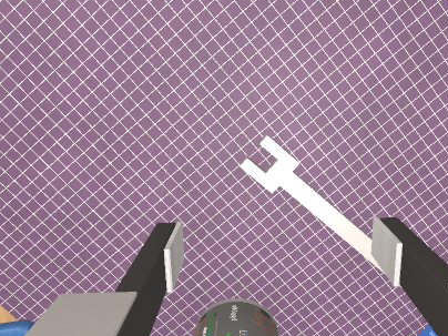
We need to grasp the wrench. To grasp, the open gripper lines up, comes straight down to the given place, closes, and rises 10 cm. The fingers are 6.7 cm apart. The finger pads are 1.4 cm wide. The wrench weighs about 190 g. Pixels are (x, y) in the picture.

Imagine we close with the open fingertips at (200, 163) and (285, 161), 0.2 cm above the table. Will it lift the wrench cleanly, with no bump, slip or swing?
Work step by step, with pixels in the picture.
Way in: a finger hits the wrench at (288, 170).
Answer: No.
